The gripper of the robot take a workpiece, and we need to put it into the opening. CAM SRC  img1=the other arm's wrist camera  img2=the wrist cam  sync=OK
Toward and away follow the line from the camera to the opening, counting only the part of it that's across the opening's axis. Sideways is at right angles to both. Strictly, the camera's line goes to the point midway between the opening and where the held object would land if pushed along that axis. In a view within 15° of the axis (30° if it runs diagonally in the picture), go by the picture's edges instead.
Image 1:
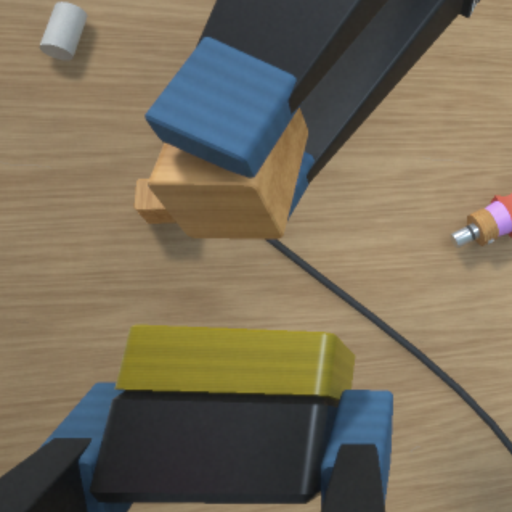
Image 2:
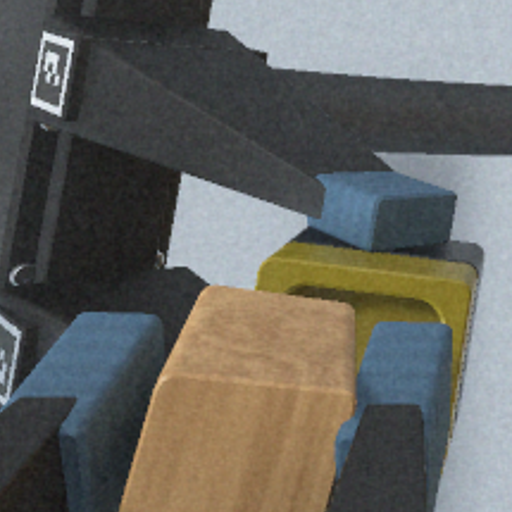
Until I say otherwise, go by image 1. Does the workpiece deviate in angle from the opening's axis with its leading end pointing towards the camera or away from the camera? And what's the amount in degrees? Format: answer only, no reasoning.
13 deg towards

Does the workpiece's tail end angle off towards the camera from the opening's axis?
No

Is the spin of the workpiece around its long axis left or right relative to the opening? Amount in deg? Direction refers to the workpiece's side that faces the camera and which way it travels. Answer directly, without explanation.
6 deg left

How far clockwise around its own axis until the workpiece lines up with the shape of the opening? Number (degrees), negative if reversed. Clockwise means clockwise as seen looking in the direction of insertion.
-6

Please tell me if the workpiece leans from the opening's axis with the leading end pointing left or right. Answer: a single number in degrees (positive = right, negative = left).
-4

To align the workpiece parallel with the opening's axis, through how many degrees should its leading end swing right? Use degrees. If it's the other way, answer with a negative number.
4

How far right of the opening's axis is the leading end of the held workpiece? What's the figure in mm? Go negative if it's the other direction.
-10.1

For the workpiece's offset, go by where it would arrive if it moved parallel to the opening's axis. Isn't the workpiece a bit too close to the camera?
Yes

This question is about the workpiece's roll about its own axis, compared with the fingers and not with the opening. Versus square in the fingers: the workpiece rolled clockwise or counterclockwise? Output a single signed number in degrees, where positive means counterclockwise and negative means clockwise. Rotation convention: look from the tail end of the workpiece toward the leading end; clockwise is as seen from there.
-11

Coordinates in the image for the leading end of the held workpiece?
(219, 213)

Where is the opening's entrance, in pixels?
(258, 341)

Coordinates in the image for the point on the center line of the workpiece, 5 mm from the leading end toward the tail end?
(226, 190)

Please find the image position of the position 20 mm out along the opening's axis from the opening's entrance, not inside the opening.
(277, 232)

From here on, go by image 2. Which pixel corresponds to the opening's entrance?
(350, 374)

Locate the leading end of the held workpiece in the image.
(262, 366)

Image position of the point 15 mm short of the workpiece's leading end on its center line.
(249, 423)

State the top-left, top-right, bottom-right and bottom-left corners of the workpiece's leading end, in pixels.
(202, 281), (358, 303), (319, 447), (159, 433)

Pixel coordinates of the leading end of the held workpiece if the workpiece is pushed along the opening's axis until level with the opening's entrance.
(310, 311)

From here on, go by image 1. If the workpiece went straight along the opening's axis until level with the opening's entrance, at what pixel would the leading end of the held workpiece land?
(194, 333)
